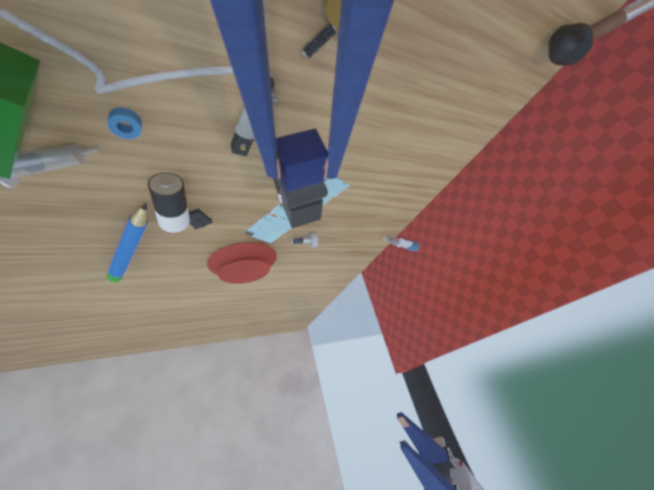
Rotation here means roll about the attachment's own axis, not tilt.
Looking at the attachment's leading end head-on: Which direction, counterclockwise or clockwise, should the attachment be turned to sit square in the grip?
Counterclockwise
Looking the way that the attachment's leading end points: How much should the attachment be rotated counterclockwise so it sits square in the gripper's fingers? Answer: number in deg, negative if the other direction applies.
-20
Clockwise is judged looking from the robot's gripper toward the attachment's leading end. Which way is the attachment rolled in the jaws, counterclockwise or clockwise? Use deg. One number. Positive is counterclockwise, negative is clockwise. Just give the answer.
+20
